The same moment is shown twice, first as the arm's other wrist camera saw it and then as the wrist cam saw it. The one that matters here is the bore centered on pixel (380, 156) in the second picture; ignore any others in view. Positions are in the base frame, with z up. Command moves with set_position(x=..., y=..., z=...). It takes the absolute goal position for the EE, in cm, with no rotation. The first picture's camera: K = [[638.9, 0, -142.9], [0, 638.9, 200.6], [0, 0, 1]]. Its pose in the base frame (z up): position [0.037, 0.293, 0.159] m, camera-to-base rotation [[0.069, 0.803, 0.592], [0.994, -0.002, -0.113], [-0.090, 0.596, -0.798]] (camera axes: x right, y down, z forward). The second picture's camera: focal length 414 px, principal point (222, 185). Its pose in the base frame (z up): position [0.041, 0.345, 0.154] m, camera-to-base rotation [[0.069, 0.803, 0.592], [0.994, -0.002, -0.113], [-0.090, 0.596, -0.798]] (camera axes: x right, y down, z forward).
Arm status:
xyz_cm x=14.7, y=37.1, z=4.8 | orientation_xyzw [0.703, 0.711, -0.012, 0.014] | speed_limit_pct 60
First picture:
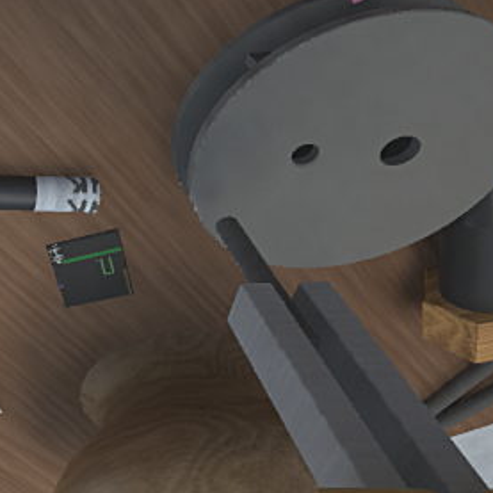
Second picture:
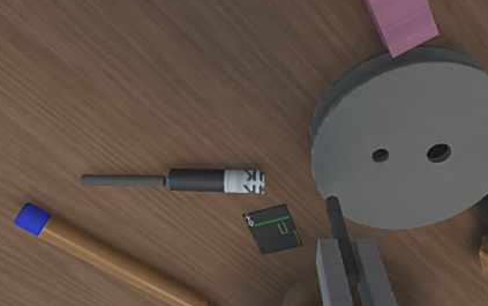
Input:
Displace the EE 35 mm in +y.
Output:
set_position(x=14.7, y=40.6, z=4.8)
